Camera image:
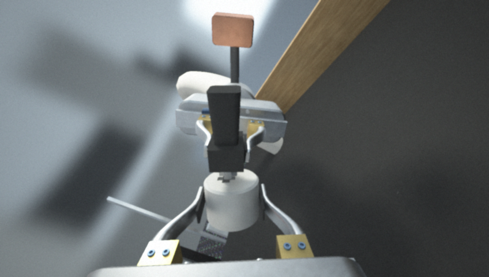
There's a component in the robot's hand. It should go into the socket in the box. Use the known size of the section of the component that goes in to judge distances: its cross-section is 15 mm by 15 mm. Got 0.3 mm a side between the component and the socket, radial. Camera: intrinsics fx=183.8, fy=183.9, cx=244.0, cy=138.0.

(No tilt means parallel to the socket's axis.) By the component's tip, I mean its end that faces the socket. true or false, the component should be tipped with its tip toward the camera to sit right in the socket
true
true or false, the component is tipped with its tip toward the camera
false
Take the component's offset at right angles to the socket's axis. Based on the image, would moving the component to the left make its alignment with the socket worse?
No
